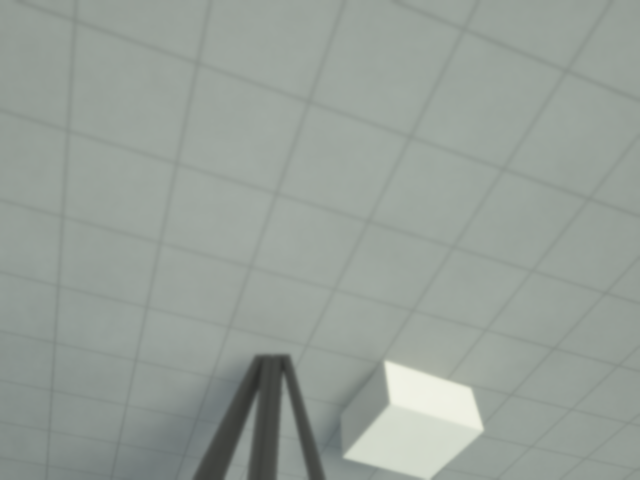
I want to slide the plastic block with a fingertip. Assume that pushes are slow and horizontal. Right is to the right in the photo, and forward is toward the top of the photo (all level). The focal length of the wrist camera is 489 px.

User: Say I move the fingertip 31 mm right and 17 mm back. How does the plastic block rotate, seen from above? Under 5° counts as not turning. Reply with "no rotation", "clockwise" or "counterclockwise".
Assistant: clockwise
